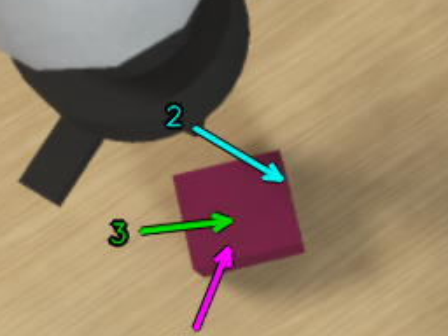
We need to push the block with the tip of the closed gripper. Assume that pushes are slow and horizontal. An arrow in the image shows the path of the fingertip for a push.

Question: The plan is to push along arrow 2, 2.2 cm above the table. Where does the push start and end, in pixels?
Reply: From (195, 128) to (280, 178)

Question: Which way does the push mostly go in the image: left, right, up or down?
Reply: right

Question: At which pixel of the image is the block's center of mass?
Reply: (240, 215)

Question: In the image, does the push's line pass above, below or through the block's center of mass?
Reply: Above it

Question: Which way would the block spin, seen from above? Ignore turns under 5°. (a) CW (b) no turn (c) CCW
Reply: a
